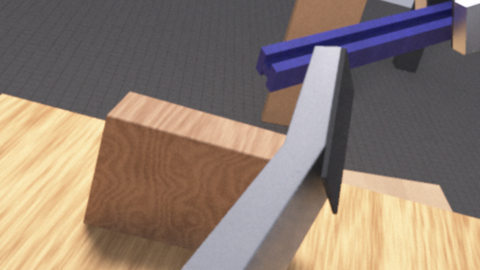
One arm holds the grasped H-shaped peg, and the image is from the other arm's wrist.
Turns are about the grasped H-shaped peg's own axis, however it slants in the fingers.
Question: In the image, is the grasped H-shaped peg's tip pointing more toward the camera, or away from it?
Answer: Toward
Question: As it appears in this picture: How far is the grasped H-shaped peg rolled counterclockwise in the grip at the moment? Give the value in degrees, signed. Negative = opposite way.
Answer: -26
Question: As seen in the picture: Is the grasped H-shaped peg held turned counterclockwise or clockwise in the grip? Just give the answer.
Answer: Clockwise
